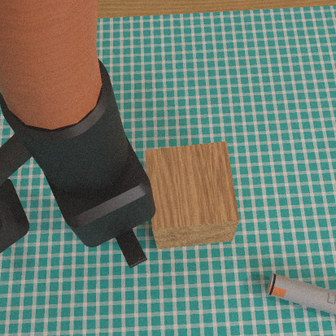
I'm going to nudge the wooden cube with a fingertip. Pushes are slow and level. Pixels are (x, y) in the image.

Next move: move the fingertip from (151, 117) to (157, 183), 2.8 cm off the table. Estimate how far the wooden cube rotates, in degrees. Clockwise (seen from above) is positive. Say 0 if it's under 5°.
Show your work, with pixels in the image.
In the image, it goes mostly down.
The center of mass is at (190, 197).
The push's line passes left of the center of mass.
Pushing down, left of the center of mass, turns it counterclockwise.
Answer: -26
